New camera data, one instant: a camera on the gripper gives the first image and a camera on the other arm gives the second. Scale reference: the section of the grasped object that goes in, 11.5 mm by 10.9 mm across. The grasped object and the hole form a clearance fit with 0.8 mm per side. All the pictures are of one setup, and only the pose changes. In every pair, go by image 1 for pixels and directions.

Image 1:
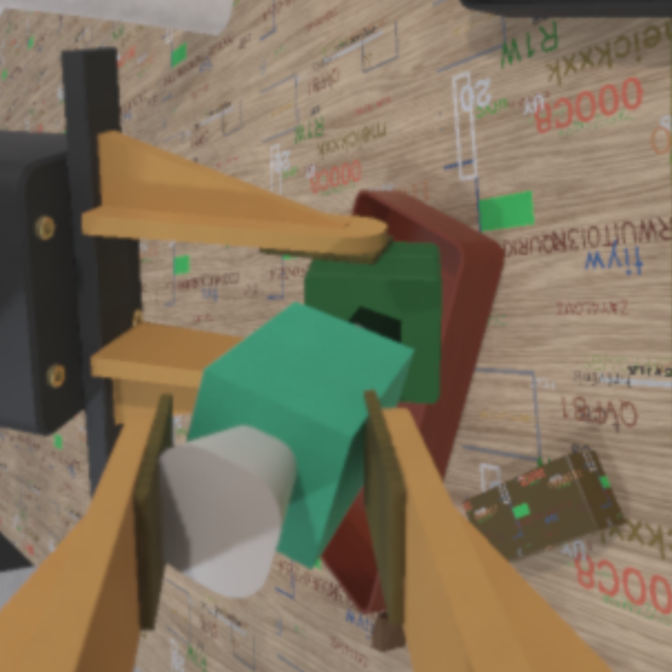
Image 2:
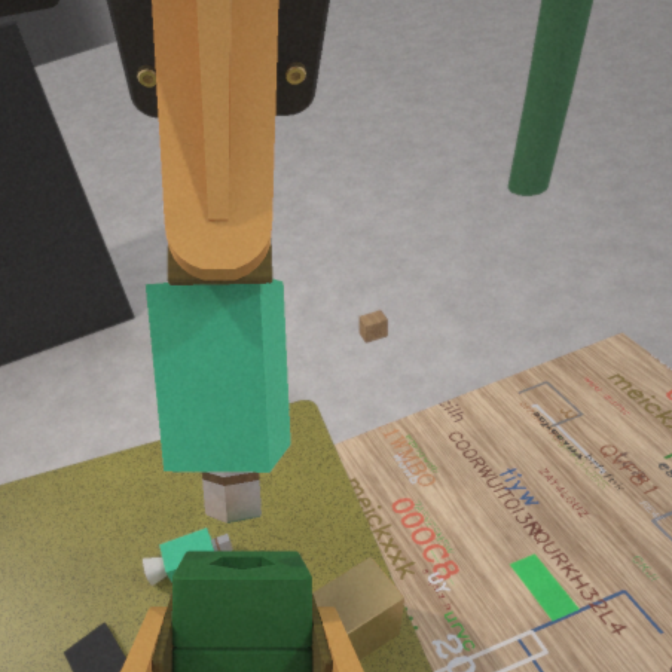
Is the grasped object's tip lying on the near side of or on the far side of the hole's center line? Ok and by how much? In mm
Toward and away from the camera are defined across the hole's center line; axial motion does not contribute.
Near side, 1.1 mm
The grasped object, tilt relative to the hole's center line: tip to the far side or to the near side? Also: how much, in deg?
Far side, 2°
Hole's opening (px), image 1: (371, 339)

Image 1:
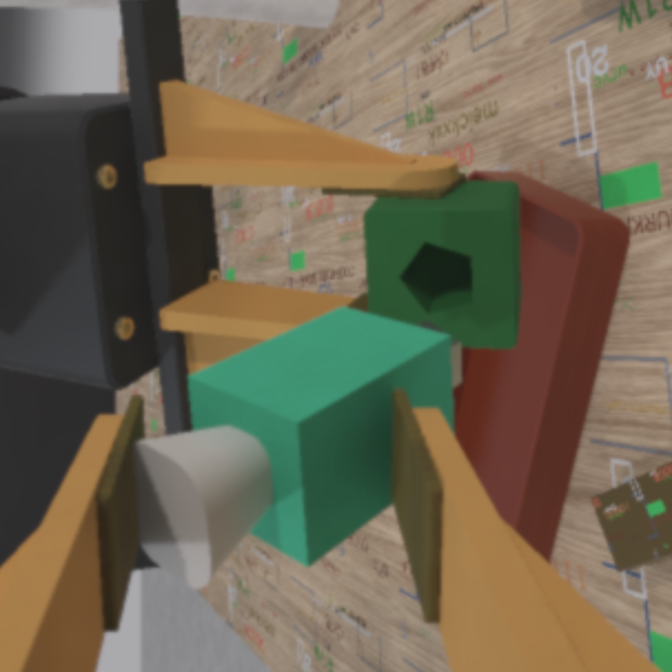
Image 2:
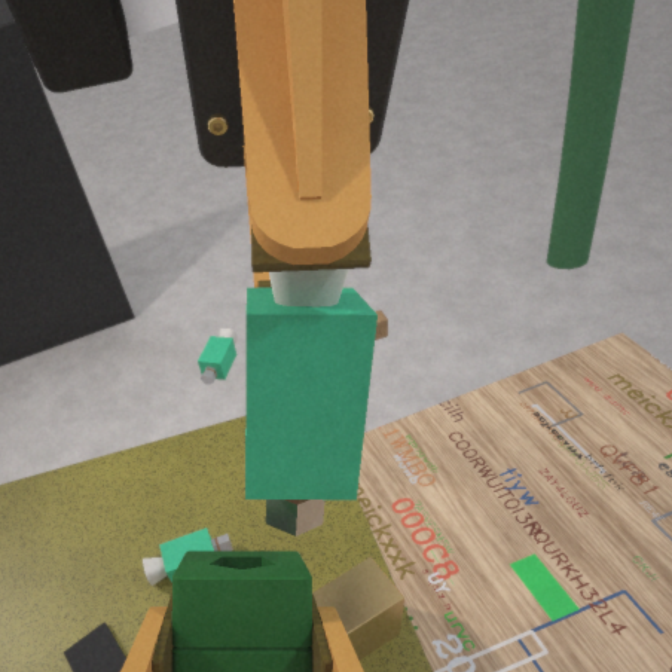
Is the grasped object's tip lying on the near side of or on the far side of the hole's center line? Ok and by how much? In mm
Far side, 9.6 mm
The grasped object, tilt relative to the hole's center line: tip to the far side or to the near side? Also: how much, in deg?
Near side, 10°
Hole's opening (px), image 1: (438, 278)

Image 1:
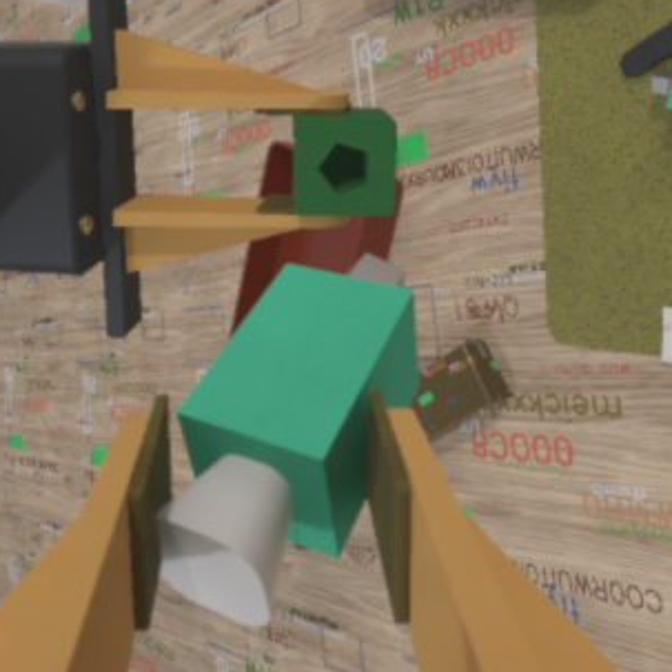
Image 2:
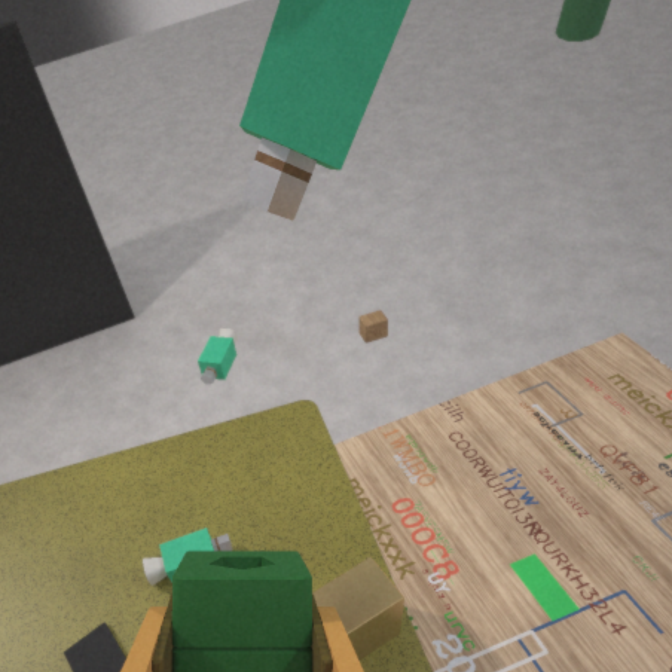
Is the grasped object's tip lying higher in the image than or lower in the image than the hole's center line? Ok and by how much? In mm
Lower, 5.2 mm
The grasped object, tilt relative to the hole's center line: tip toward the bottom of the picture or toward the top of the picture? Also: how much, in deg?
Up, 21°
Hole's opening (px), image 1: (345, 168)

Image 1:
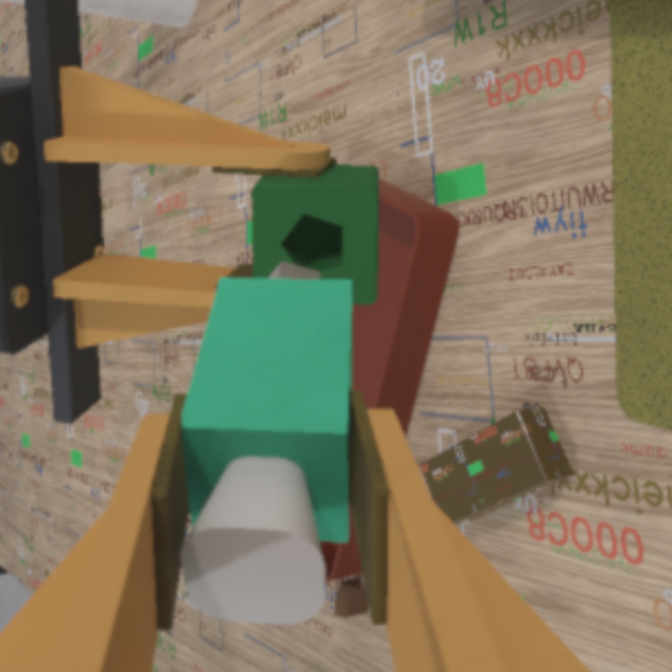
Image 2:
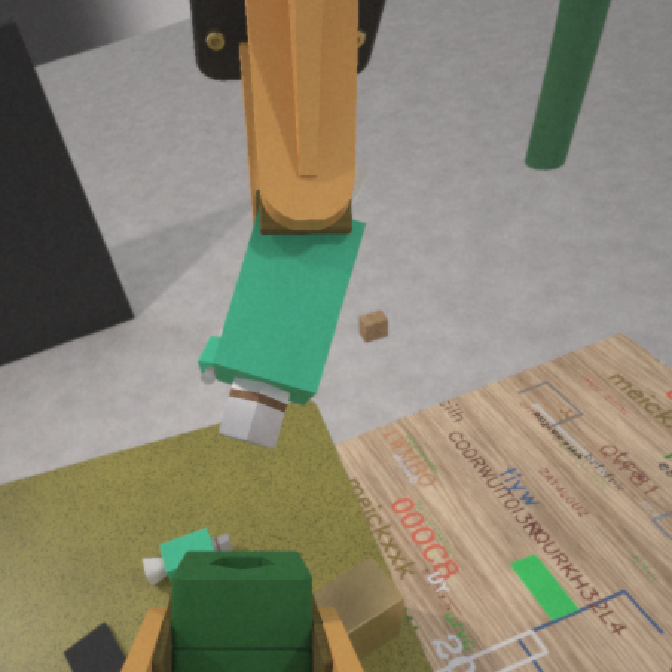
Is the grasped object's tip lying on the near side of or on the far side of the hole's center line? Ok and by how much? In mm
Far side, 1.2 mm
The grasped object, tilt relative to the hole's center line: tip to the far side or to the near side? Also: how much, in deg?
Near side, 15°
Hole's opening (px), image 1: (314, 245)

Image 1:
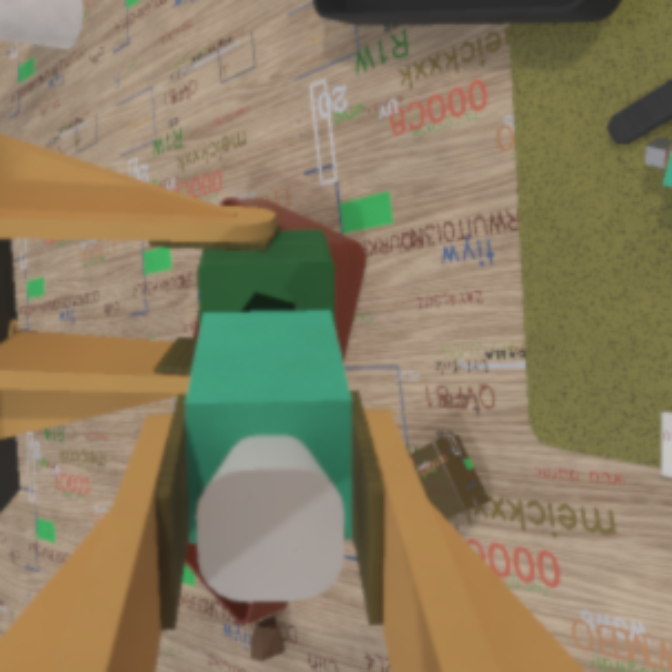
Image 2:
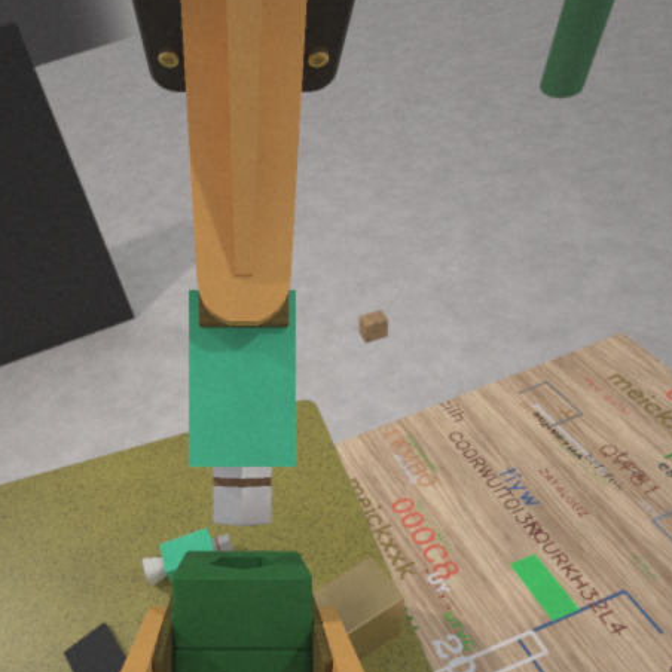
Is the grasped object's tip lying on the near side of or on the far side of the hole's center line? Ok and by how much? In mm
0.0 mm
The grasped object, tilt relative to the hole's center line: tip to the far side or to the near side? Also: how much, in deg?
0°
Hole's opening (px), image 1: (267, 324)

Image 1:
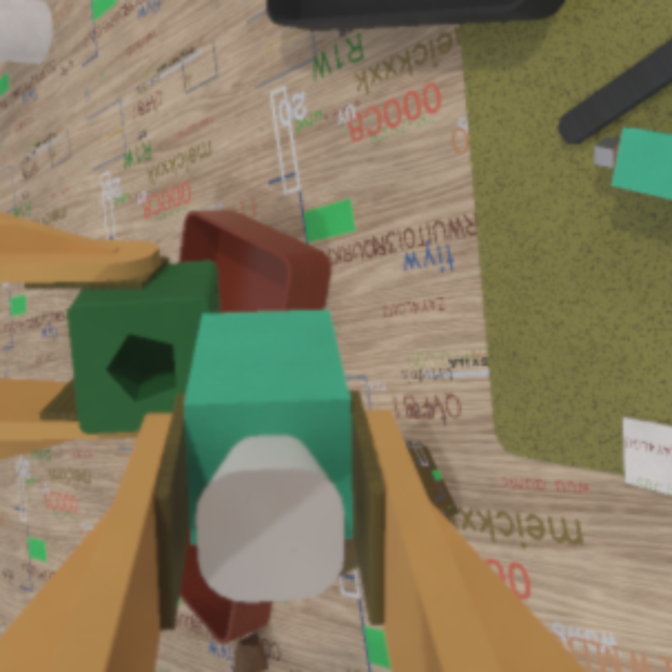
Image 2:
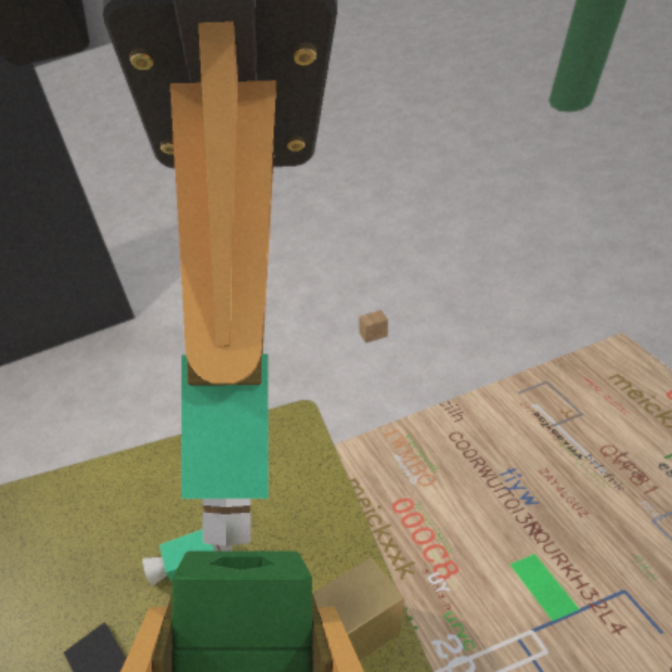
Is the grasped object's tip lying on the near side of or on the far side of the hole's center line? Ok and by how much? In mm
Near side, 8.9 mm
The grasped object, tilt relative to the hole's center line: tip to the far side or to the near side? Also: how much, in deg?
0°
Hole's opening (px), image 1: (143, 367)
